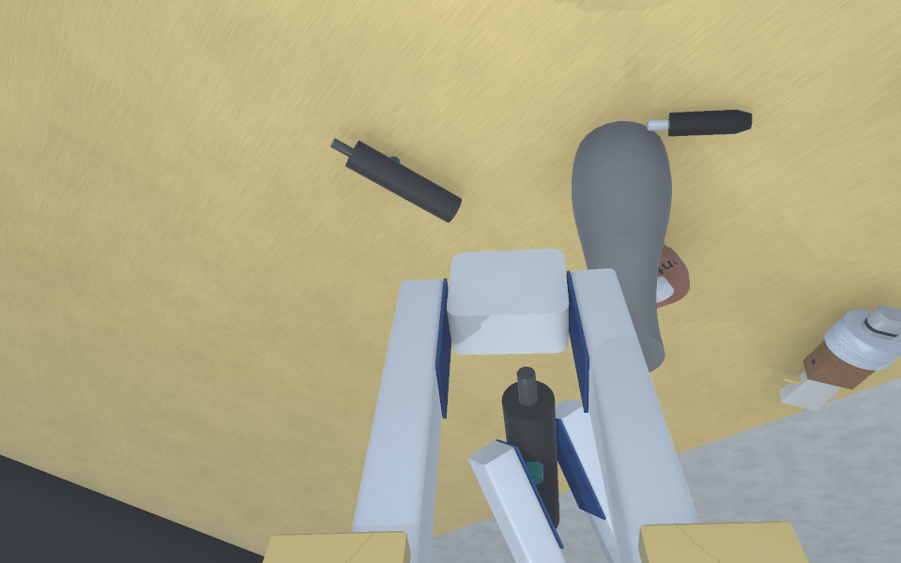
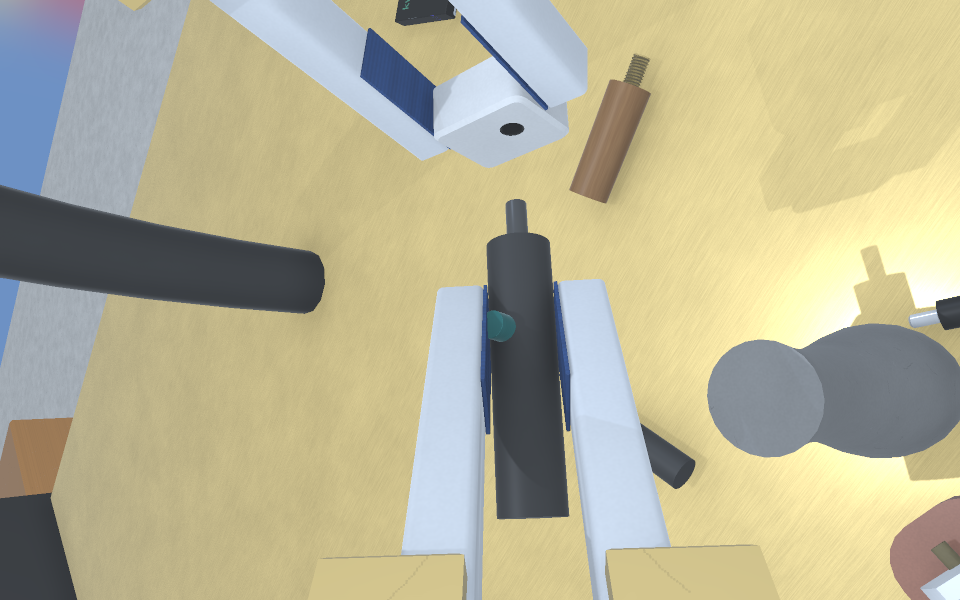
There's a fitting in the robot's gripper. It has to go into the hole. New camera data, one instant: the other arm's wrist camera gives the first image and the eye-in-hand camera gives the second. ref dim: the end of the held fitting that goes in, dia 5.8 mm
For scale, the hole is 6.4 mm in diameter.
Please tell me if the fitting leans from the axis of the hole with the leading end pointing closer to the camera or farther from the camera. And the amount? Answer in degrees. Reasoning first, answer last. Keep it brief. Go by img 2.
Leading end at (515, 203)
50 mm back along its center line: (525, 384)
If it were straight, that would be at (525, 385)
The difference has a component of 1.2 px closer to the camera
At about 0.67 px/mm, that's 1.2 / 0.67 = 1.8 mm
Its rear end leans asin(1.8 / 50) = 2° that way, so its leading end points farther from the camera
Answer: farther, 2°

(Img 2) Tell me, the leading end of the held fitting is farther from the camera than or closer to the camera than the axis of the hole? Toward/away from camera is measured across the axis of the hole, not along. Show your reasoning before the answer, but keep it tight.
Img 2: leading end at (515, 203), hole at (512, 129)
Img 1: leading end at (526, 373), hole at (527, 326)
Let g be the gap along the axis, d the offset away from img 2's camera, and s the offset to the right in img 2
s ≈ -0.1 mm
In img 2 it looks 19.7 mm out along the axis: 0.86 g + 0.51 d = 19.7
In img 1 it looks 14.4 mm out along the axis: 0.71 g - 0.58 d - 0.4 s = 14.4
Solving: g = 21.8 mm, d = 1.9 mm
Answer: farther
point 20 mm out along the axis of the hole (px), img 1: (529, 372)
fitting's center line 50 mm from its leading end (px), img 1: (533, 468)
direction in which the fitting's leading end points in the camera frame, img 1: [-0.13, -0.77, -0.62]
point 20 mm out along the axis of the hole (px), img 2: (515, 194)
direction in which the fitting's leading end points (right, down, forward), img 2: [-0.03, -0.95, 0.32]
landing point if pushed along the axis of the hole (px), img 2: (512, 133)
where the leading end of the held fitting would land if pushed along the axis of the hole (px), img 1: (523, 322)

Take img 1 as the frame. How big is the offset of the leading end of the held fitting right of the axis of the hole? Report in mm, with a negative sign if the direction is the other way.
-1.1

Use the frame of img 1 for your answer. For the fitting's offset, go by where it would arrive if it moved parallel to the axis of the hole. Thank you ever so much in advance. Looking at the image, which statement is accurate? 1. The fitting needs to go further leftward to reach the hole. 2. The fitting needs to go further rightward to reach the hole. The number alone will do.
2
